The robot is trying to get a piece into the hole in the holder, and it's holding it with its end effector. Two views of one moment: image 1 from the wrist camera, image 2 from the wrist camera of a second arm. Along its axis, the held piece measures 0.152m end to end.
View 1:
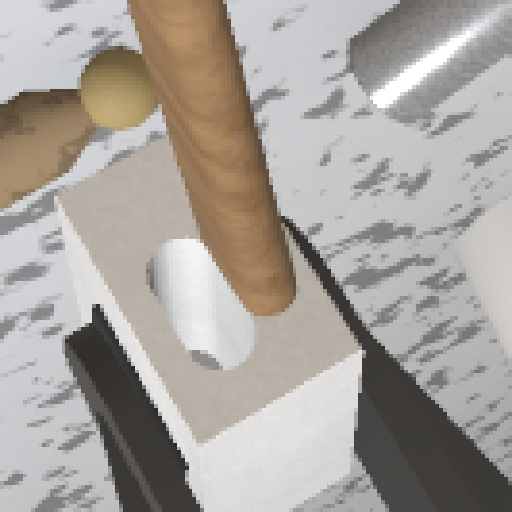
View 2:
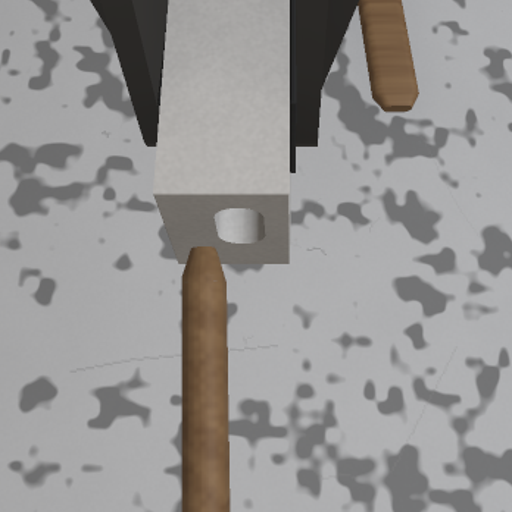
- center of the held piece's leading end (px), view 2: [204, 250]
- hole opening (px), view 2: [240, 226]
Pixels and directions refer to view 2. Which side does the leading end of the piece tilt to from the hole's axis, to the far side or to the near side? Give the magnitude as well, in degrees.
near side, 10.2°
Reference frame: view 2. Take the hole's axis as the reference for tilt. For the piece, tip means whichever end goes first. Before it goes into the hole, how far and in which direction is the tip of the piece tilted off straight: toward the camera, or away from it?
10.2° toward the camera
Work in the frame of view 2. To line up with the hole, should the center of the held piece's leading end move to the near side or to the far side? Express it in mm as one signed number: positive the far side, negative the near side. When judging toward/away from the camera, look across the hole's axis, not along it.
1.5
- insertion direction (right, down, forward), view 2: [0.00, -0.89, 0.45]
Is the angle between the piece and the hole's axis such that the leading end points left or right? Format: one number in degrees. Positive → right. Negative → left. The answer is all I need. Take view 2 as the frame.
-3.0
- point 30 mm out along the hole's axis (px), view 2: [233, 450]
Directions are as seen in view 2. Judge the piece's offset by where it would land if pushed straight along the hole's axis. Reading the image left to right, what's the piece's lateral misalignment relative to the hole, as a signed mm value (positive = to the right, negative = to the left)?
-4.8 mm
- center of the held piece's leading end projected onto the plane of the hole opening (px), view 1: [254, 295]
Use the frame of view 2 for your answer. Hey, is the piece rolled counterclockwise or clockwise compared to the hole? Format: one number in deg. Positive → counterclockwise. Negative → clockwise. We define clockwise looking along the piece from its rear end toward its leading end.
-0.1
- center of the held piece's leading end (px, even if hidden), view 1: [254, 279]
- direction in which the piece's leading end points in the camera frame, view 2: [-0.04, -0.96, 0.28]
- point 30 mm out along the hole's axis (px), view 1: [191, 184]
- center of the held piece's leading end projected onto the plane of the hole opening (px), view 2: [205, 221]
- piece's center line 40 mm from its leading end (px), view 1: [187, 46]
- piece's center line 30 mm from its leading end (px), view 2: [206, 485]
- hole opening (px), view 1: [201, 302]
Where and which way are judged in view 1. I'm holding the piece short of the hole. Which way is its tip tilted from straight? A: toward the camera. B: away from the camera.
A
